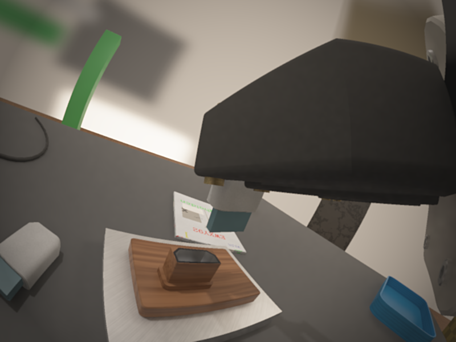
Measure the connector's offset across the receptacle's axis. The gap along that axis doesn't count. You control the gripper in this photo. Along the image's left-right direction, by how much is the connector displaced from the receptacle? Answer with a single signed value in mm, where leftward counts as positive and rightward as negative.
-5.9 mm
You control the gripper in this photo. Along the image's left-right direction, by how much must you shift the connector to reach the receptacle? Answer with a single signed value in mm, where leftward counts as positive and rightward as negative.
+5.9 mm
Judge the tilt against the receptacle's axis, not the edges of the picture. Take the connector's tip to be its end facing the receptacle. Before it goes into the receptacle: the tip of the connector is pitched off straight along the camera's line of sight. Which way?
Away from the lens
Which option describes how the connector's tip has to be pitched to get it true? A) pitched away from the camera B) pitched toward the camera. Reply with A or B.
B
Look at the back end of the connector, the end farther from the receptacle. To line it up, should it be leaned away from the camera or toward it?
Away
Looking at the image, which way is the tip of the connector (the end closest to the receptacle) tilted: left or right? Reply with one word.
right
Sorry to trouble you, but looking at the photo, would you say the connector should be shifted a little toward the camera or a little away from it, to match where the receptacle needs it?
toward
